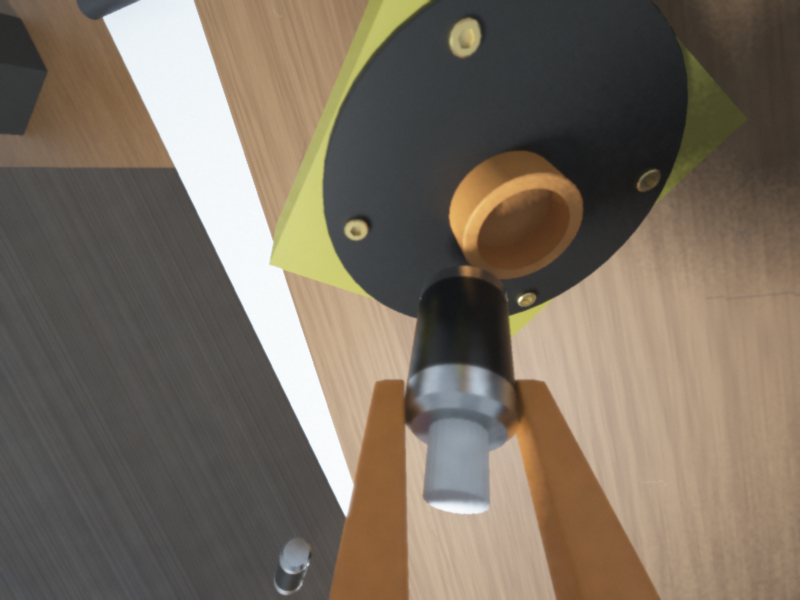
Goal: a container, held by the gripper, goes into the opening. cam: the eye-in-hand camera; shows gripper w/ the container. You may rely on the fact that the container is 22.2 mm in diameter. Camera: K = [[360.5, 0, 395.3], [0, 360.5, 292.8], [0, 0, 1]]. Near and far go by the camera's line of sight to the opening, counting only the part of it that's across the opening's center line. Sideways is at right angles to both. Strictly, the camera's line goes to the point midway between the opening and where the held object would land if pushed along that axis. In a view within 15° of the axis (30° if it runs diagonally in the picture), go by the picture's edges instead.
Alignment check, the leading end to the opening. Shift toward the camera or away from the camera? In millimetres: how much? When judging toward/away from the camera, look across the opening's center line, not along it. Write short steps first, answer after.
Leading end at (463, 293), opening at (523, 232)
Gap along the axis ≈ 2.9 mm
Pushed straight in, it lands at (460, 286)
Its miss has a component of 17.4 px away from the camera
Scale that way ≈ 2.81 px/mm
Offset = 17.4 / 2.81 = 6.2 mm
Final answer: toward, 6.2 mm
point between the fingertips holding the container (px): (457, 388)
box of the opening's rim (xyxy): [477, 188, 569, 269]
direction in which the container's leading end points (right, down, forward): [0.16, -0.68, 0.71]
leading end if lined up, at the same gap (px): (527, 239)
